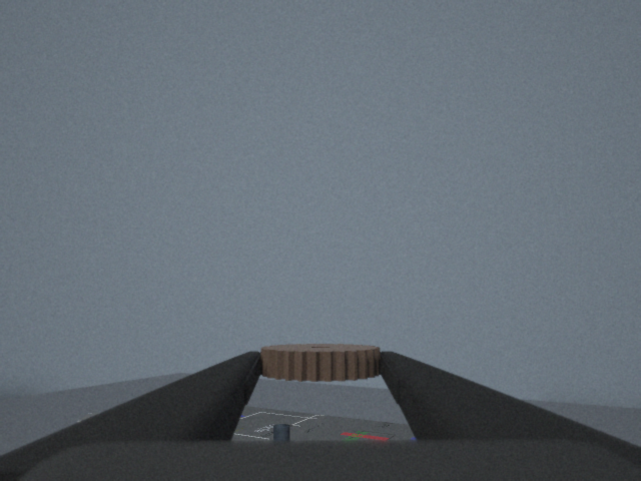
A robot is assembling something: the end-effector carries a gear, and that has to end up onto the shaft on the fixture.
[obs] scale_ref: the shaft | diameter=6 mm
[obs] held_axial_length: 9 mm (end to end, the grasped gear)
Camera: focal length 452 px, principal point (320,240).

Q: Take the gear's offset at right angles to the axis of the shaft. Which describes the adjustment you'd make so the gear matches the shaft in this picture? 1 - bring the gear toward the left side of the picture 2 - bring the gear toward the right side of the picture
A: 1
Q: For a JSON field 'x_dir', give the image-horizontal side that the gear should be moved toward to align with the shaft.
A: left
